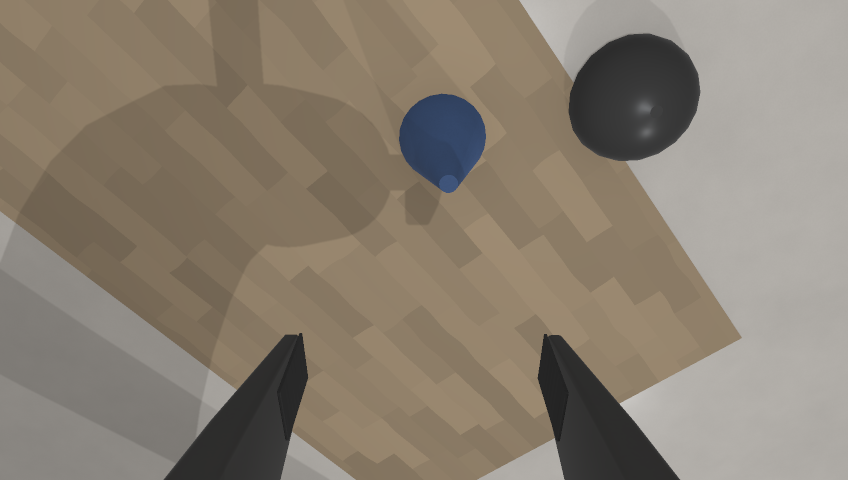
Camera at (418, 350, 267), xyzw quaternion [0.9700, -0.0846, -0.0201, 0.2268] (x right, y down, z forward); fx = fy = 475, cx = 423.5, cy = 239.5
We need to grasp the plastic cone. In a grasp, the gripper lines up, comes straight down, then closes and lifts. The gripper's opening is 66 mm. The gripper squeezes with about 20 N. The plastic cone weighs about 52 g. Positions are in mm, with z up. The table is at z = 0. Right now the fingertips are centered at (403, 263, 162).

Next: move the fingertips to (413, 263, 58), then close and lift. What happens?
The fingers miss it, and close on air.
